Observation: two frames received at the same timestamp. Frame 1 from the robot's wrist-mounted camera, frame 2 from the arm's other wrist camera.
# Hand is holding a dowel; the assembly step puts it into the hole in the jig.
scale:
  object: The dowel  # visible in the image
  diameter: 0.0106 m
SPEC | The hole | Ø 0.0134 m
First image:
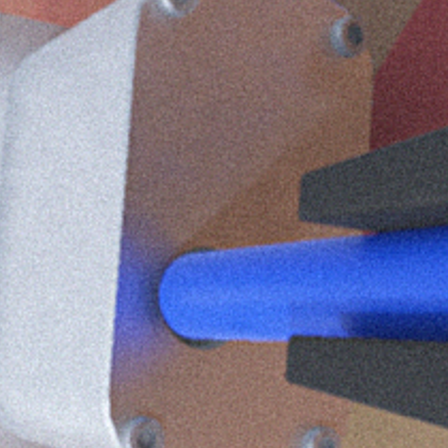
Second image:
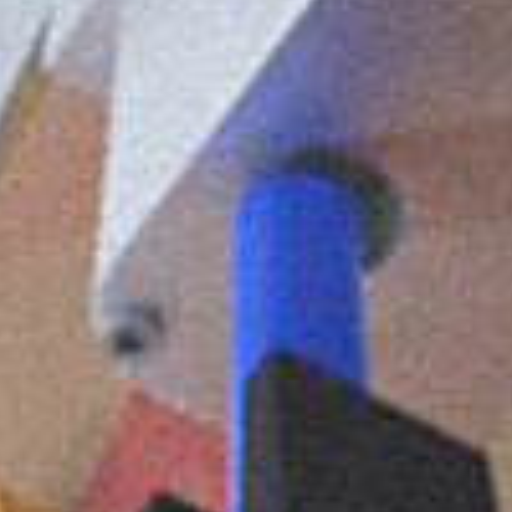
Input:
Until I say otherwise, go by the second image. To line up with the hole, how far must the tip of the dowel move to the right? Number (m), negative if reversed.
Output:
0.0026
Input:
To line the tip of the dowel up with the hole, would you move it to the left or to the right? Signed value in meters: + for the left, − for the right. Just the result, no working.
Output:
-0.0026
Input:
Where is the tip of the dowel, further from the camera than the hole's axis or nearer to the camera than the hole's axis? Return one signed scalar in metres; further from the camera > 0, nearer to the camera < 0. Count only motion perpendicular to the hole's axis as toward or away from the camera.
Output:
-0.0017
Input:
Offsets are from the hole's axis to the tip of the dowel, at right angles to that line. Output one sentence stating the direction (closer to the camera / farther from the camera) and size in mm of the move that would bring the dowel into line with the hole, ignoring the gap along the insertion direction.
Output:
Move it 1.7 mm farther from the camera.
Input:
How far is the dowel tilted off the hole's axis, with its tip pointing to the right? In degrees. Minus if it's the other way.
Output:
-1
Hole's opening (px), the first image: (204, 298)
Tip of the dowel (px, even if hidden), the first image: (193, 296)
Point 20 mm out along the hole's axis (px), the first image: (302, 296)
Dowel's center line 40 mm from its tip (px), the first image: (435, 285)
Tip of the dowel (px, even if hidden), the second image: (294, 221)
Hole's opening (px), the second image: (325, 220)
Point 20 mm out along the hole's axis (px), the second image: (331, 380)
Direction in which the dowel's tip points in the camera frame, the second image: [-0.03, -0.39, 0.92]
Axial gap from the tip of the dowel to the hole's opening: 0.0024 m
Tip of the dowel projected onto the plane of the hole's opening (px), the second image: (294, 204)
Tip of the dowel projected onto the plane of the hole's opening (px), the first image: (183, 296)
